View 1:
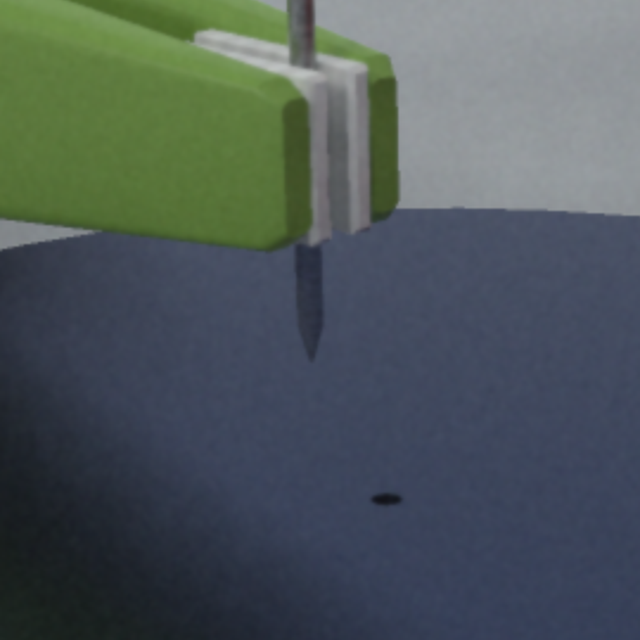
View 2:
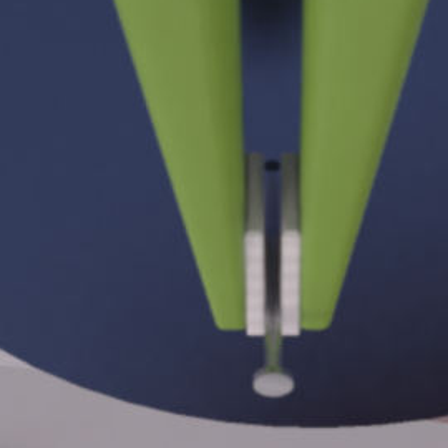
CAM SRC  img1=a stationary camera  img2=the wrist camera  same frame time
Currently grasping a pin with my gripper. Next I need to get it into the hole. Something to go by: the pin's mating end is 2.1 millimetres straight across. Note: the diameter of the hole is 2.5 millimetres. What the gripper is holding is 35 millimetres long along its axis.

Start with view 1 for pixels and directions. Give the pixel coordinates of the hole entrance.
(386, 499)

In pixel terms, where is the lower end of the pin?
(311, 361)

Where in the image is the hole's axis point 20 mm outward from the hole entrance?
(387, 257)

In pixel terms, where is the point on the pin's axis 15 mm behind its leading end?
(306, 180)

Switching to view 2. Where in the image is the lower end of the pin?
(272, 171)

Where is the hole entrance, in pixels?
(272, 165)

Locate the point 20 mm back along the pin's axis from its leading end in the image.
(272, 288)

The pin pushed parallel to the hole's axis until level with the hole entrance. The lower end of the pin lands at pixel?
(271, 121)

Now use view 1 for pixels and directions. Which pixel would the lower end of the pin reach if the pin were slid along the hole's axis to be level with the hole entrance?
(312, 470)

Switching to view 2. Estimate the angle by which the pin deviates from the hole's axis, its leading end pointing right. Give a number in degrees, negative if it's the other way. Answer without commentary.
1

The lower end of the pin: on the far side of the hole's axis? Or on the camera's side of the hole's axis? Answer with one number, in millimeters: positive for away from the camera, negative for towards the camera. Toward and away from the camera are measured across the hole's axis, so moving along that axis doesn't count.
-8.7

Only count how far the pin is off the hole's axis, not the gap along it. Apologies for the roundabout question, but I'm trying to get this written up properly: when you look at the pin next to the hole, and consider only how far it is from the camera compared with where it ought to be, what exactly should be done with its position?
Move it farther from the camera

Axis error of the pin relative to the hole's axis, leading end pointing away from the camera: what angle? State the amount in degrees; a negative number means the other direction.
1

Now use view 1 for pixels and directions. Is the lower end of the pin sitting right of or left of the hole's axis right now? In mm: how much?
5.9 mm left

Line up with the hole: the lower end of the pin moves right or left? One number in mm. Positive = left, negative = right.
-5.9
